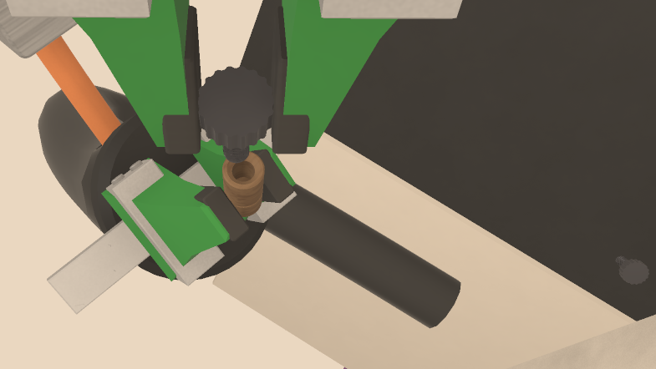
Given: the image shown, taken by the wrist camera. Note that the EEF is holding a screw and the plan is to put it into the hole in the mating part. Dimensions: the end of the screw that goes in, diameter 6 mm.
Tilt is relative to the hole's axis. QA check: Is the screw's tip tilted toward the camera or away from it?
The tip is tilted 3° away from the camera.
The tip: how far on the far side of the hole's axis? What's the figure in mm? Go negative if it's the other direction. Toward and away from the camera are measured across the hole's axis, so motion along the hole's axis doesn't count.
-7.4
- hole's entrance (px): [243, 168]
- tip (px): [236, 151]
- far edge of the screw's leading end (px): [236, 139]
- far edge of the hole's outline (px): [243, 158]
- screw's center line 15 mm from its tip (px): [236, 122]
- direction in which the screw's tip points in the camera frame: [-0.02, 0.26, 0.96]
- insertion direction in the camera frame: [-0.01, 0.32, 0.95]
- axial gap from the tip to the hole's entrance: 26.5 mm
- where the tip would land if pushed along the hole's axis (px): [237, 194]
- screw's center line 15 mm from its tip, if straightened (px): [235, 118]
